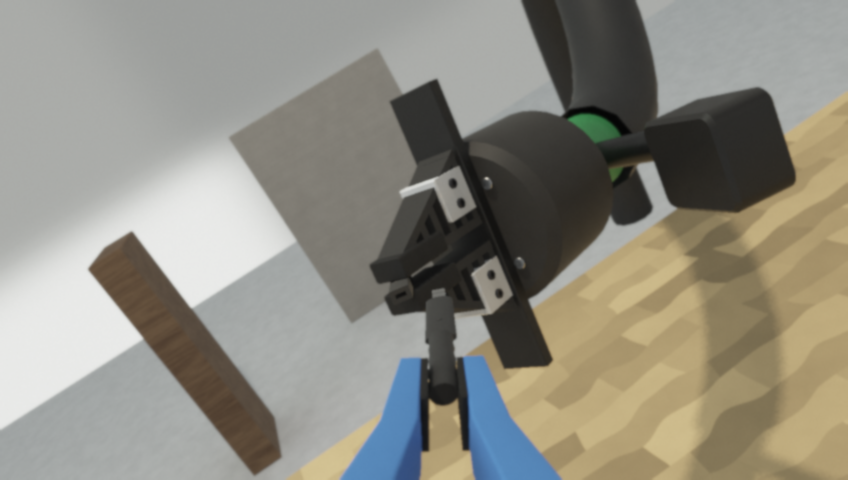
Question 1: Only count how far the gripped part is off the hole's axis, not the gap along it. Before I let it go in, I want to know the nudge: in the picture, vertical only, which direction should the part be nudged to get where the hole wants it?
Down
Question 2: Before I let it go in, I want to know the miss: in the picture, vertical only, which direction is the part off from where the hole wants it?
Up
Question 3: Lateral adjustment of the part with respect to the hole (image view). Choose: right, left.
Left
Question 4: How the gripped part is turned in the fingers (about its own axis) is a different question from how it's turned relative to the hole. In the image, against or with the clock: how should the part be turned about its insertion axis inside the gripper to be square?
with the clock
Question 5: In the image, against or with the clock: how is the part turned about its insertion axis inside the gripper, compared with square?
against the clock
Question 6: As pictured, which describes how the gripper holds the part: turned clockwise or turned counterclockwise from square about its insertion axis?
It's held turned counterclockwise from square.
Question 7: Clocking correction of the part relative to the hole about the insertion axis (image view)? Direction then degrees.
CCW 12.7 deg
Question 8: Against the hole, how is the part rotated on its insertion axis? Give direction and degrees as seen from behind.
Clockwise 12.7°
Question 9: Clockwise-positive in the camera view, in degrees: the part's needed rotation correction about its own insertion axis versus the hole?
-12.7°
